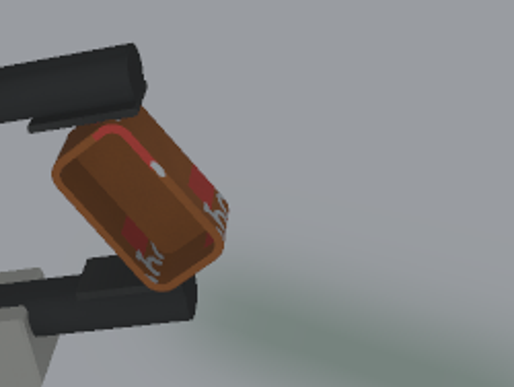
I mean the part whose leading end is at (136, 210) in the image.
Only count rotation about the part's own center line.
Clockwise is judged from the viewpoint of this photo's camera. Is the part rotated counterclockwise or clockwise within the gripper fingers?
counterclockwise
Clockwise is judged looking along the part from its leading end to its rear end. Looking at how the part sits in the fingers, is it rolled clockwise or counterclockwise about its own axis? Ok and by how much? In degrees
counterclockwise, 28 degrees
